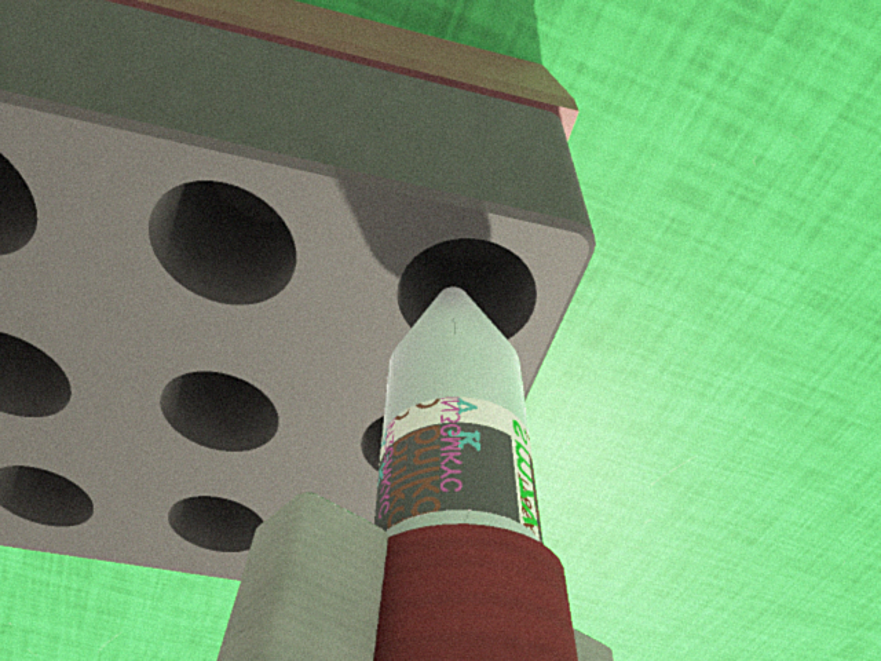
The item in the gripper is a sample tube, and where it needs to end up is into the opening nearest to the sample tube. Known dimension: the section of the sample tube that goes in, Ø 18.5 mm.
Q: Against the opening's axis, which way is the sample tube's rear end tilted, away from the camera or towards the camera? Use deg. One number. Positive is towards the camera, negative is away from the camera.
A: -1
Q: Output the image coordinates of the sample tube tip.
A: [452, 298]
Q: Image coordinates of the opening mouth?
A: [466, 298]
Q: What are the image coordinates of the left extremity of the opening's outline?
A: [397, 297]
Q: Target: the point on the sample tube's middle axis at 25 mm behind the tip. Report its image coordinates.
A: [455, 417]
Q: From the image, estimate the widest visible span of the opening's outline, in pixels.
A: 139
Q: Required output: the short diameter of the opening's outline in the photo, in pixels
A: 111
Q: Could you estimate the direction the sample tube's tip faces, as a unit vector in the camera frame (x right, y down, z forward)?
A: [0.00, -0.66, 0.75]
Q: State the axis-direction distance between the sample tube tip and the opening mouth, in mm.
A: 0
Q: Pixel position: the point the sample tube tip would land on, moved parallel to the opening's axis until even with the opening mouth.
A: [452, 297]
